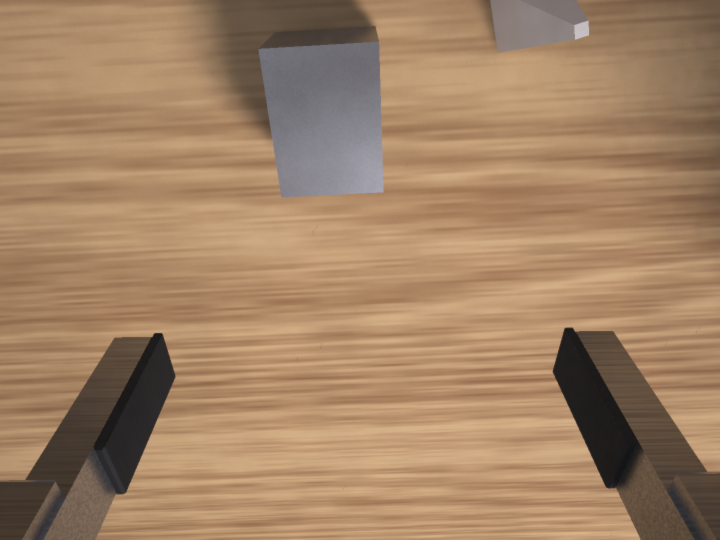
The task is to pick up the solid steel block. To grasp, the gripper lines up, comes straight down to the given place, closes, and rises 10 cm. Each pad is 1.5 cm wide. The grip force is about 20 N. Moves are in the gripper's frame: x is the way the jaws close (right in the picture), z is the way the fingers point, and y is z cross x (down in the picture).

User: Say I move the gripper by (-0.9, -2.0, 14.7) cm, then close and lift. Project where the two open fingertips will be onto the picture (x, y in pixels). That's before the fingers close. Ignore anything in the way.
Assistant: (240, 109) and (441, 106)

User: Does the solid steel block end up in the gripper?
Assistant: Yes.
